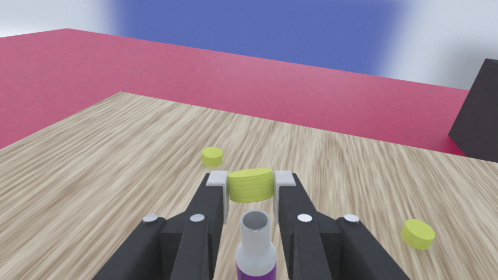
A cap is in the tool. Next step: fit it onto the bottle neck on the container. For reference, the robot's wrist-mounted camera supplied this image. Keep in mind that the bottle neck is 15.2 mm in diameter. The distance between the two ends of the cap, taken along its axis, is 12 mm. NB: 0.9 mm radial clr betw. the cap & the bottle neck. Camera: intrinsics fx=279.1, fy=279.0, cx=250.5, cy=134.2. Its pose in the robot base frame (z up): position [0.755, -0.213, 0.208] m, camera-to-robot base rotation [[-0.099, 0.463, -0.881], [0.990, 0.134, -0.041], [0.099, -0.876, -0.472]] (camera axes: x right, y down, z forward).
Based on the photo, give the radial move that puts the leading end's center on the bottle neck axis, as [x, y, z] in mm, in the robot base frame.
[0.7, 1.1, 0.1]
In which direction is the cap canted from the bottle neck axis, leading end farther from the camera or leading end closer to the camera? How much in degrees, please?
26° closer
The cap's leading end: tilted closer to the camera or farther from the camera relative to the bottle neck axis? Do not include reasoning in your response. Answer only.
Closer
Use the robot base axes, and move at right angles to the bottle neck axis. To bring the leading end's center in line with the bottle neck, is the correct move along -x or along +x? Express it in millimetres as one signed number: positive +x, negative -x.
+0.7
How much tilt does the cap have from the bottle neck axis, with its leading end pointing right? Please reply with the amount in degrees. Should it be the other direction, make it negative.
+5
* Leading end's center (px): [252, 196]
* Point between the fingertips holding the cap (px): [251, 189]
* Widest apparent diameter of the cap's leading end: 45 px
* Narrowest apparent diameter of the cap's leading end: 11 px
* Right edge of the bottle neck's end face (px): [270, 219]
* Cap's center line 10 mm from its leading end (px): [250, 175]
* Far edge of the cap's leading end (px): [253, 191]
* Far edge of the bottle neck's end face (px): [254, 209]
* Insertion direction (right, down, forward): [0.03, 0.89, 0.46]
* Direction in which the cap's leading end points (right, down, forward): [0.12, 0.99, 0.03]
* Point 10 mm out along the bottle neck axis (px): [254, 204]
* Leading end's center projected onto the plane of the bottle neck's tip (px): [253, 218]
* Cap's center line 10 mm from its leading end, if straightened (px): [251, 179]
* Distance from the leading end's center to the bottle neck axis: 1.3 mm
